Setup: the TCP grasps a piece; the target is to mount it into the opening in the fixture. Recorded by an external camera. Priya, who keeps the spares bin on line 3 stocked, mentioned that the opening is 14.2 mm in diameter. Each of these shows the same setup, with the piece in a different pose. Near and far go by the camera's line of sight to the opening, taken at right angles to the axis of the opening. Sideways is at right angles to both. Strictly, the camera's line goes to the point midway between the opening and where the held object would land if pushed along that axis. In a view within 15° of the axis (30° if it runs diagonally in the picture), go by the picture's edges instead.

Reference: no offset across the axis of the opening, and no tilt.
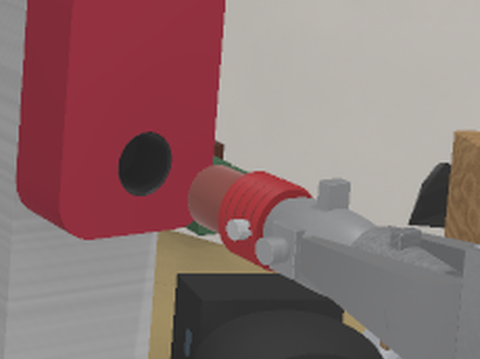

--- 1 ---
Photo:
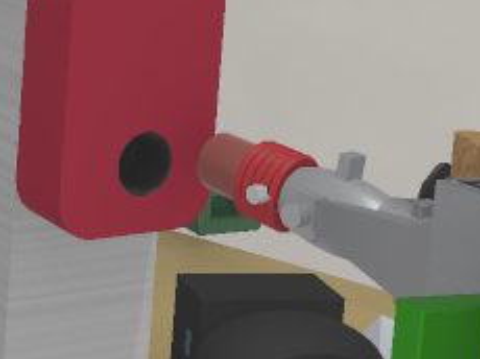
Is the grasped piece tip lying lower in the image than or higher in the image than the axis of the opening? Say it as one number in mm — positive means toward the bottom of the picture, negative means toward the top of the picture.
-7.6
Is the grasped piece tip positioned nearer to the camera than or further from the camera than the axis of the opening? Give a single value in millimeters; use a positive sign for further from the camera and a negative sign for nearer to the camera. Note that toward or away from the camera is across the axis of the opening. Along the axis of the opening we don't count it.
14.2
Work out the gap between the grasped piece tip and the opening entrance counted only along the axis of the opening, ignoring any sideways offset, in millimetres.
5.7 mm

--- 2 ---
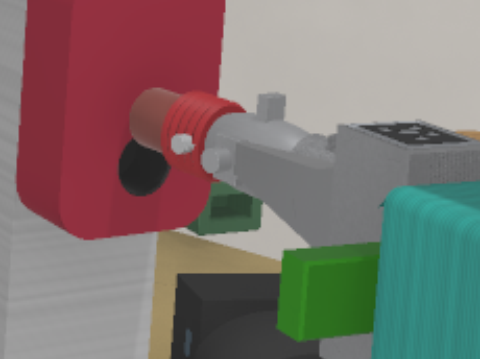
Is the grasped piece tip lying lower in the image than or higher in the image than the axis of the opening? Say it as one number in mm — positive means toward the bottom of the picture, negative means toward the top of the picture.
-10.6
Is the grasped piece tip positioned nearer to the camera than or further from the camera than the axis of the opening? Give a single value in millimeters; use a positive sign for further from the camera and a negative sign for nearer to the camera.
-4.8
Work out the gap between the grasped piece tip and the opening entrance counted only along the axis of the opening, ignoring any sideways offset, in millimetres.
0.9 mm

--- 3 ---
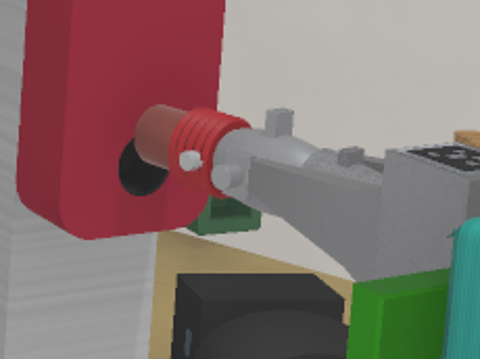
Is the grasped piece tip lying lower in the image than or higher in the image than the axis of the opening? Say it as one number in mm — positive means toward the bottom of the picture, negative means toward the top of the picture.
-7.4
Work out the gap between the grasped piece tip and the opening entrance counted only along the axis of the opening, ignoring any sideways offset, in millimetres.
1.1 mm

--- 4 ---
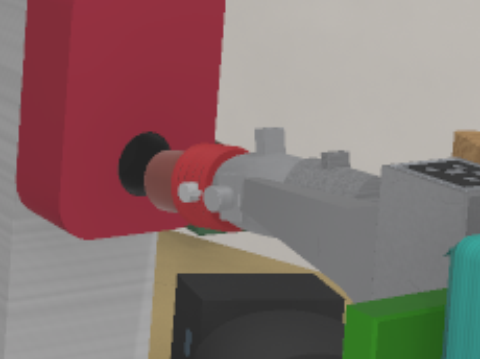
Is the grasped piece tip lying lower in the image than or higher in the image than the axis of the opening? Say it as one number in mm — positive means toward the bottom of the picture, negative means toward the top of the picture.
1.2
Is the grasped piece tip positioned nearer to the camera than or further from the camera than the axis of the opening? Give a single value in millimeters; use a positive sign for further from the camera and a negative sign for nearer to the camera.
1.5
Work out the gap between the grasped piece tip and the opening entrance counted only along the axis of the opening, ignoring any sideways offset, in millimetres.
7.4 mm

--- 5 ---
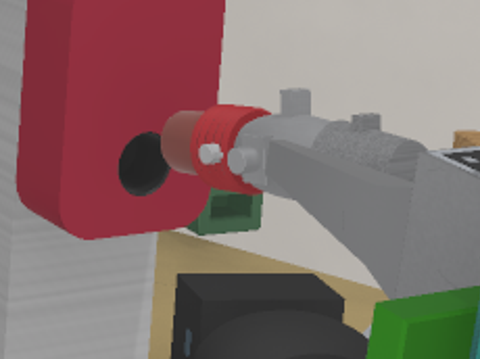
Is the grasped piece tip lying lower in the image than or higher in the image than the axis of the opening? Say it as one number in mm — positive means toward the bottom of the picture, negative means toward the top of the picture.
-8.3
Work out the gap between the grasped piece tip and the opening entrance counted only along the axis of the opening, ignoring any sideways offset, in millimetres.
12.9 mm
